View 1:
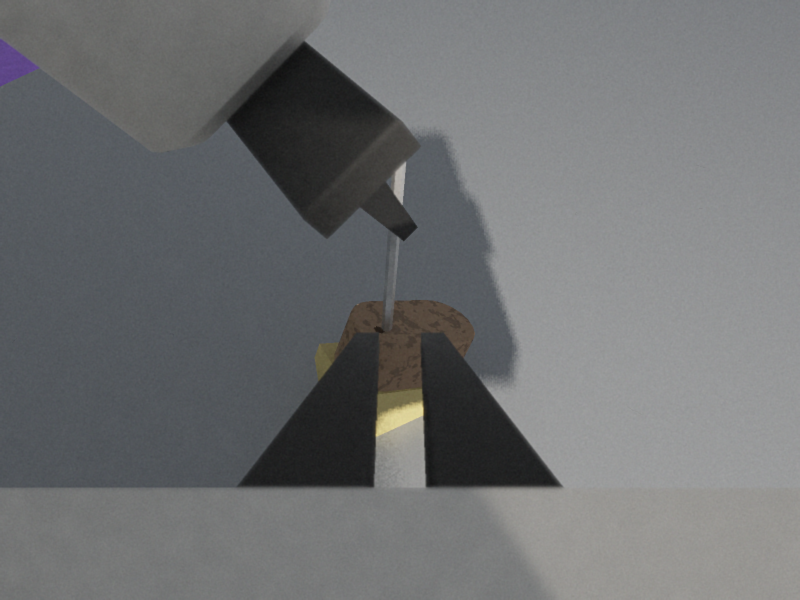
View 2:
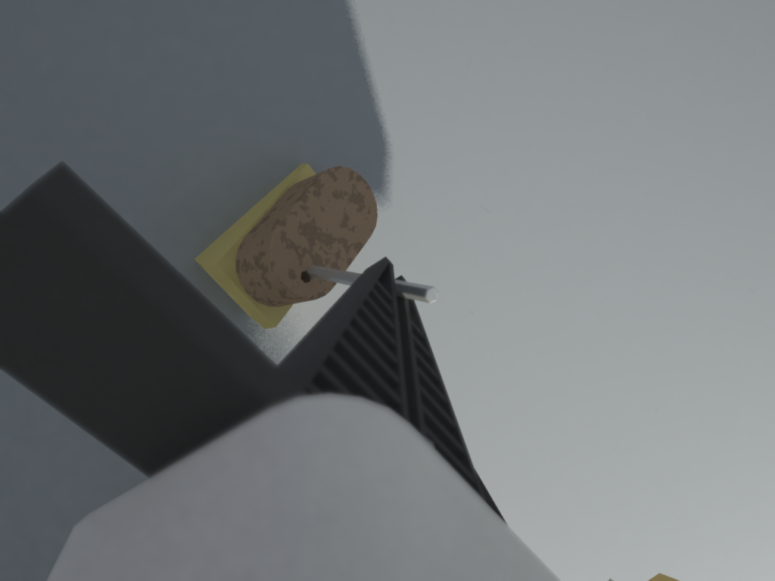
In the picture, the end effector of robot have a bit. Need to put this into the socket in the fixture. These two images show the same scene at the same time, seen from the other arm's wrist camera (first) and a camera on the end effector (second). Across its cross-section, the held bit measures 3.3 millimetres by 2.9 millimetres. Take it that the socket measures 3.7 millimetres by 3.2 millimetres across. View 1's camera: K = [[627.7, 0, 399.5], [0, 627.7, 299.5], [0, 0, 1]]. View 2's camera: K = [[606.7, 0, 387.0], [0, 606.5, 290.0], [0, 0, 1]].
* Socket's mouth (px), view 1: [379, 329]
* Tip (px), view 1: [386, 328]
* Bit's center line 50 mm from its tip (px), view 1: [397, 188]
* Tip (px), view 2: [312, 271]
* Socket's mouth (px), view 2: [305, 276]
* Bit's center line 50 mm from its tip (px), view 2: [410, 290]
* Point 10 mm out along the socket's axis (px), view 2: [328, 271]
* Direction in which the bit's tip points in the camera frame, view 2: [-0.51, -0.11, 0.86]
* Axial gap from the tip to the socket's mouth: 0.5 mm
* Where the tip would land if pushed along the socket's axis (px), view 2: [311, 271]
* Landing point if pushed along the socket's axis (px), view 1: [386, 329]
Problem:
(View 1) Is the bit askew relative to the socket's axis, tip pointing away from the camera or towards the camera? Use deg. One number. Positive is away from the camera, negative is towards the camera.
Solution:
13
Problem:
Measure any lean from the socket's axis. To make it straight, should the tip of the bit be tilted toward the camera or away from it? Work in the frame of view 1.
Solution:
The tip should be tilted 13° toward the camera.
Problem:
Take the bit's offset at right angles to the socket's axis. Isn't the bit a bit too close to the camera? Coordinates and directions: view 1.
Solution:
No
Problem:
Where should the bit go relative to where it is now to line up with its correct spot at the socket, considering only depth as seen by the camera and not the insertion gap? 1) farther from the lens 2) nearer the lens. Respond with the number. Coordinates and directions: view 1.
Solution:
2
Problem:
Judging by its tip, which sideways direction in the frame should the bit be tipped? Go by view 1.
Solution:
Left
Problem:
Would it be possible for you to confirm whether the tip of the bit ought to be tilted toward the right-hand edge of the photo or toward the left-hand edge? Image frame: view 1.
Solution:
It ought to be tilted toward the left-hand edge.
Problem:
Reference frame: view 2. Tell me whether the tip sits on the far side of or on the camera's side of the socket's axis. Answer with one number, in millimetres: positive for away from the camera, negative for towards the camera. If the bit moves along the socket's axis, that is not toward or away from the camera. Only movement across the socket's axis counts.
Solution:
2.2
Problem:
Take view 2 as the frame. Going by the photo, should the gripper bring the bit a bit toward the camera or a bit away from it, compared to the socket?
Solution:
A bit toward the camera, 2.2 mm.
